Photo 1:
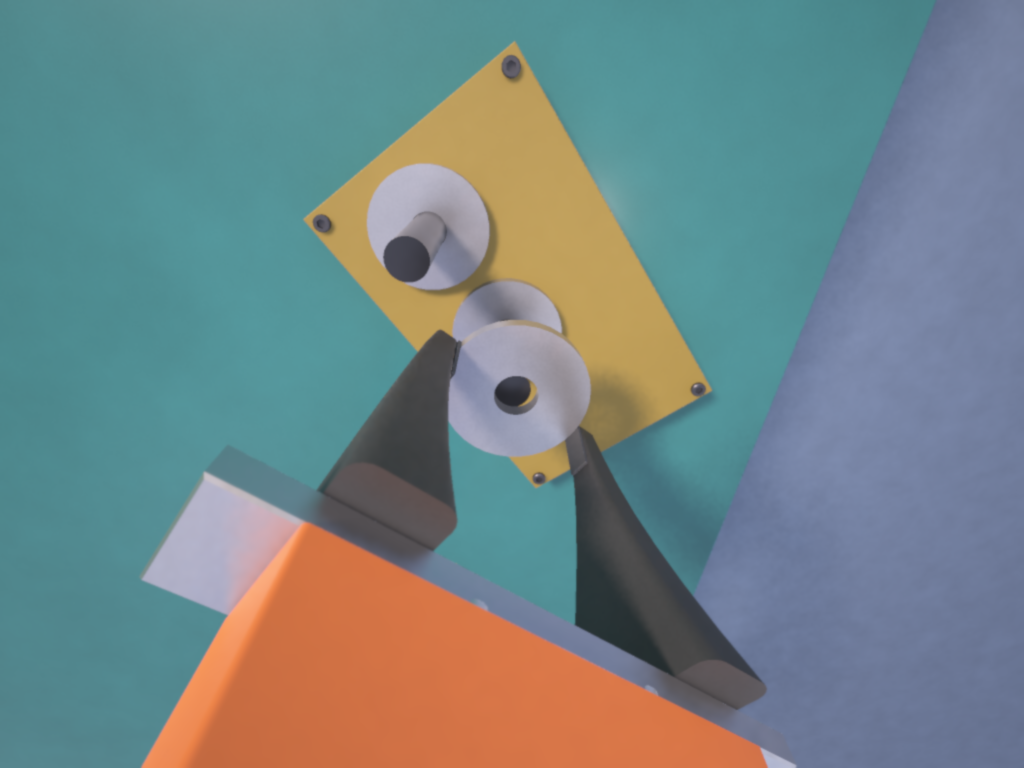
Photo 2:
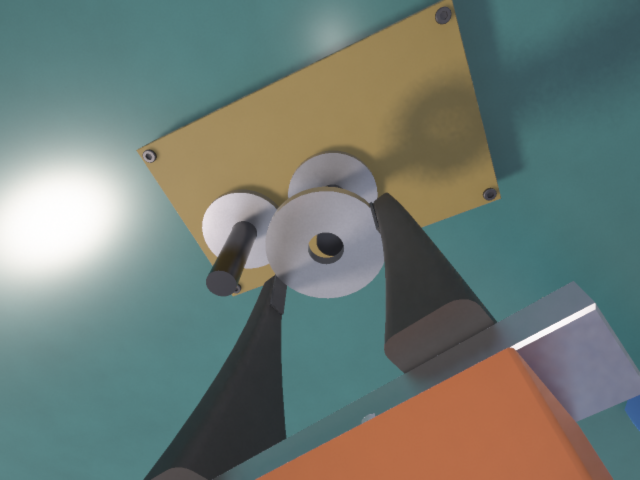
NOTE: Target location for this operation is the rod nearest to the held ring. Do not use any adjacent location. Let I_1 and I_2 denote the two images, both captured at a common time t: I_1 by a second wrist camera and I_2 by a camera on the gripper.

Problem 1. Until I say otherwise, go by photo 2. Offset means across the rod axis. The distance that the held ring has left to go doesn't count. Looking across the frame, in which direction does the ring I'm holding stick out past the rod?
To the left.
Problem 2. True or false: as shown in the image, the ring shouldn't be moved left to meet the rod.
True
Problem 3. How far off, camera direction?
2 mm too close to the camera.
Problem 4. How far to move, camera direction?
2 mm away from the camera.
